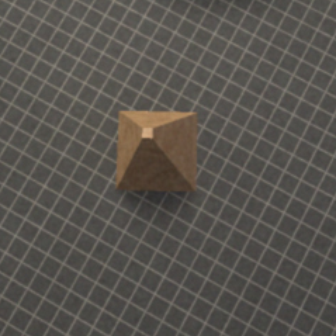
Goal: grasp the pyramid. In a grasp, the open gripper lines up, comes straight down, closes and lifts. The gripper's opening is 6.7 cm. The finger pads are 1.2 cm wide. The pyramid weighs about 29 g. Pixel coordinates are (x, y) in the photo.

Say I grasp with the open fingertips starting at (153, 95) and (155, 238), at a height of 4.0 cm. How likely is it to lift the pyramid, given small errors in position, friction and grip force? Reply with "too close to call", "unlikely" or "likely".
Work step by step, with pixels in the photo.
Way in: clear.
The fingers overlap it by 2.7 cm from their tips.
Width at the pads: 1.9 cm
Once gripped, the pads press on it about 15° from head-on.
Weight: about 29 g
Center of mass: (154, 146), 0.1 cm horizontally from the middle of where it's gripped
The pads can hold that.
Answer: likely
